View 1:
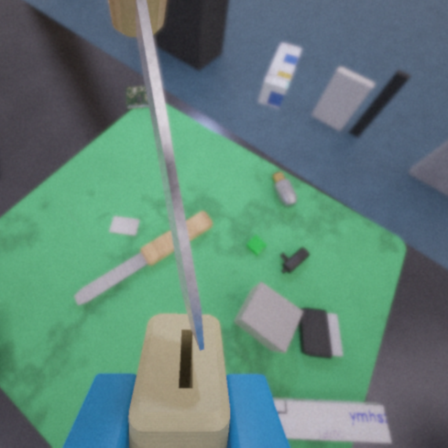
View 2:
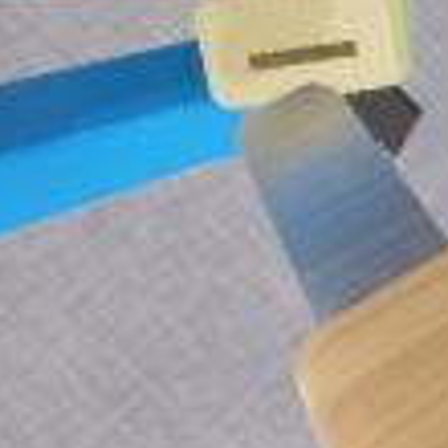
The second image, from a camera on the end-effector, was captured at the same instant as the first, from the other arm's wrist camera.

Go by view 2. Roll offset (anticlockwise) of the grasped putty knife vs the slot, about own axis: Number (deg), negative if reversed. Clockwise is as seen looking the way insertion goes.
13
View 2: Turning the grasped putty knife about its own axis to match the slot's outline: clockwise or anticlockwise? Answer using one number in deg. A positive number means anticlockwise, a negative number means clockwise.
-13
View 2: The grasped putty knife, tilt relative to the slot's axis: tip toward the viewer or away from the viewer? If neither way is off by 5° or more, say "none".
away
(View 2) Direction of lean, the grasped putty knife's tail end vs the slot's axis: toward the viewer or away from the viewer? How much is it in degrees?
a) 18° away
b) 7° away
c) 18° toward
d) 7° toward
c
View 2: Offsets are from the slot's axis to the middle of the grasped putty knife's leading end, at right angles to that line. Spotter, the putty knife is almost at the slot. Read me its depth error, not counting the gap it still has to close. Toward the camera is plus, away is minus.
-2.6 mm
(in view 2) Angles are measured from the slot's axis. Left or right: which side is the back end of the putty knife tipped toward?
Right
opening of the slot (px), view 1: [186, 355]
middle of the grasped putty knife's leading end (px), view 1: [197, 337]
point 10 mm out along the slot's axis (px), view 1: [188, 317]
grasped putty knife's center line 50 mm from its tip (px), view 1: [154, 97]
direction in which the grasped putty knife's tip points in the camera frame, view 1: [0.18, 0.98, -0.05]
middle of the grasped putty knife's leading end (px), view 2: [278, 100]
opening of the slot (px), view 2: [303, 55]
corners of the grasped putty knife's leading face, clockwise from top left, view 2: [243, 114], [311, 81], [313, 86], [246, 120]
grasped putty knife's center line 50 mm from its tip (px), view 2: [364, 246]
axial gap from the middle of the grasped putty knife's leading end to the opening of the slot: 7.5 mm
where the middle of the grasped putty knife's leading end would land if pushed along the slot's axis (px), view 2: [285, 70]
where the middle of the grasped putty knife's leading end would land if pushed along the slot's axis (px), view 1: [195, 367]
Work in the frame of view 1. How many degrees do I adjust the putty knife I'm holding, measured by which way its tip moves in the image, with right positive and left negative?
-13°
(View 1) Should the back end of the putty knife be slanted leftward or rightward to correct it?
It should be slanted rightward.
